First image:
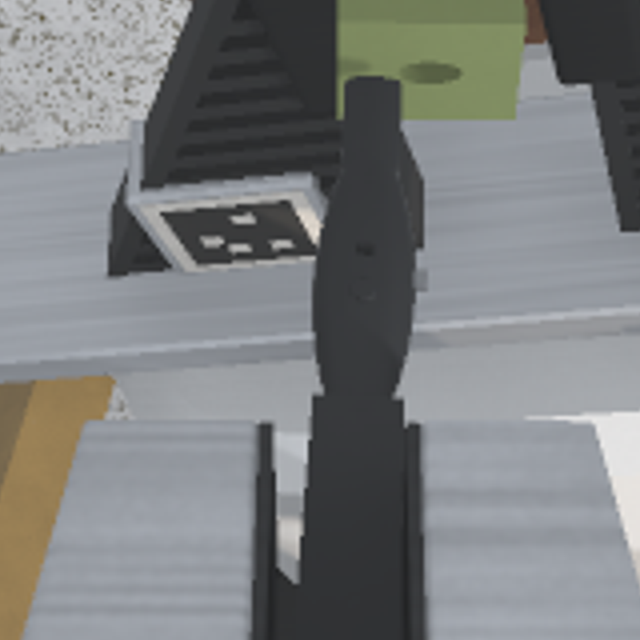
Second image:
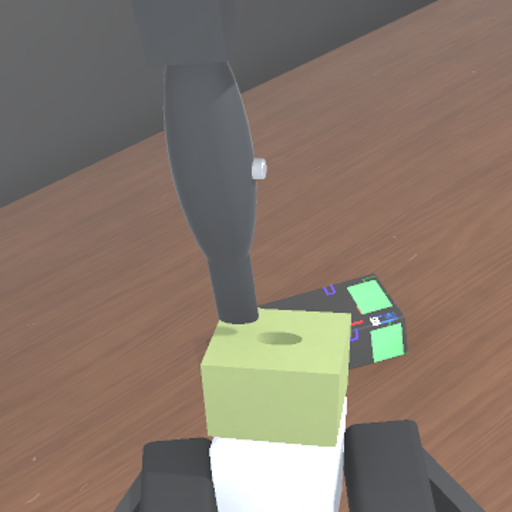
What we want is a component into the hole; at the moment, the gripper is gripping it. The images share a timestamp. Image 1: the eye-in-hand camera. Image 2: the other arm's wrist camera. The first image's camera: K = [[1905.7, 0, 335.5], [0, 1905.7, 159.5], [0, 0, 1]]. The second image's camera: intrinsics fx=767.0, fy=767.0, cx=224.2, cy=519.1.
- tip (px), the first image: (373, 82)
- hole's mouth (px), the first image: (429, 73)
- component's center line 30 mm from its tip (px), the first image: (352, 531)
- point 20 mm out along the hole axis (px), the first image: (438, 329)
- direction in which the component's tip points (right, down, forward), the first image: [0.05, -0.88, 0.47]
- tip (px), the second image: (238, 318)
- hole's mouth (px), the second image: (278, 338)
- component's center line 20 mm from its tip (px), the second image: (199, 88)
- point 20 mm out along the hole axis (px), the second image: (273, 91)
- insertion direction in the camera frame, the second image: [0.07, 0.71, 0.70]
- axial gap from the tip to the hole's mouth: 1.4 mm
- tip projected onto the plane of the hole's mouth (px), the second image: (239, 331)
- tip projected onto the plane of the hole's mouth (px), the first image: (373, 66)
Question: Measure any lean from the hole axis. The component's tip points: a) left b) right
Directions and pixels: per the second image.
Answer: b
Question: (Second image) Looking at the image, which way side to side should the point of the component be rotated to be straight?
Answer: Left
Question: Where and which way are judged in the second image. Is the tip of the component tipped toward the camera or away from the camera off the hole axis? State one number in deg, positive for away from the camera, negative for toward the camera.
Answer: +9
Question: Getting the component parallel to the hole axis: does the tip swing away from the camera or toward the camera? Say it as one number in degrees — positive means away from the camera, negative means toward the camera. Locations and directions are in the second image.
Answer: -9
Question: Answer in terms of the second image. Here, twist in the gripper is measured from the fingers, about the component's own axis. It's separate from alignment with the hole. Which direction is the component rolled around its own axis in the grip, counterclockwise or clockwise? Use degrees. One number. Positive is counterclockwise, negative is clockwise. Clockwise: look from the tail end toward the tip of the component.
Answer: 0
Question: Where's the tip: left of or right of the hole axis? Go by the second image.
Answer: left
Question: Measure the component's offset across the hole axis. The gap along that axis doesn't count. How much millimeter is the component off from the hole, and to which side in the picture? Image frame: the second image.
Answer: 3.5 mm to the left
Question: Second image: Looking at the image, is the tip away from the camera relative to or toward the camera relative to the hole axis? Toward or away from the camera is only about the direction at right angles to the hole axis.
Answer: away
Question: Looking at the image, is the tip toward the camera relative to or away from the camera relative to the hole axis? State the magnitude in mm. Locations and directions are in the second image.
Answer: away, 1.5 mm
